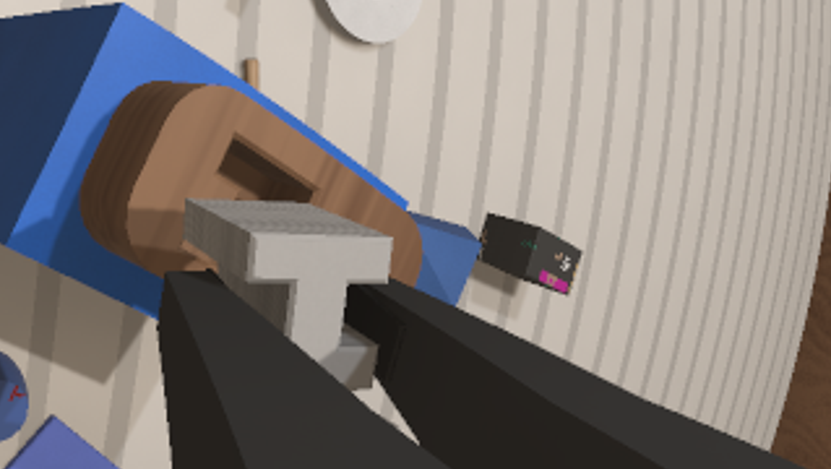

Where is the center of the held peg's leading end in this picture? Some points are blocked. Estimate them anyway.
[240, 265]
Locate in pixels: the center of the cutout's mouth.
[253, 219]
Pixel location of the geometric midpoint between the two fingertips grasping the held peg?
[274, 296]
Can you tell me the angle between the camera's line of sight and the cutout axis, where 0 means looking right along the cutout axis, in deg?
36
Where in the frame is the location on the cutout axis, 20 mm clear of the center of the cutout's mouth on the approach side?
[316, 240]
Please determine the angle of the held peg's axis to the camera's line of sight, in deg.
24
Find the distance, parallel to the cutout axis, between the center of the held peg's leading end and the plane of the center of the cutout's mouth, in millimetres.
17.4 mm
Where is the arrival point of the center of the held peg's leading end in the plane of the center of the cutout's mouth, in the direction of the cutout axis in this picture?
[190, 243]
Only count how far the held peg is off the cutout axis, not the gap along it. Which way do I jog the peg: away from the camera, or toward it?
away
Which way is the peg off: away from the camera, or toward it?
toward
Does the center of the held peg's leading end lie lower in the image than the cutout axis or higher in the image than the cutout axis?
Lower
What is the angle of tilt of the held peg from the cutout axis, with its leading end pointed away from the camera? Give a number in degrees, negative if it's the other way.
13
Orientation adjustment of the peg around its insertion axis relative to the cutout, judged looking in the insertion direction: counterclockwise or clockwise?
clockwise
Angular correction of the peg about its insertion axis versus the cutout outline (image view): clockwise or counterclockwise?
clockwise
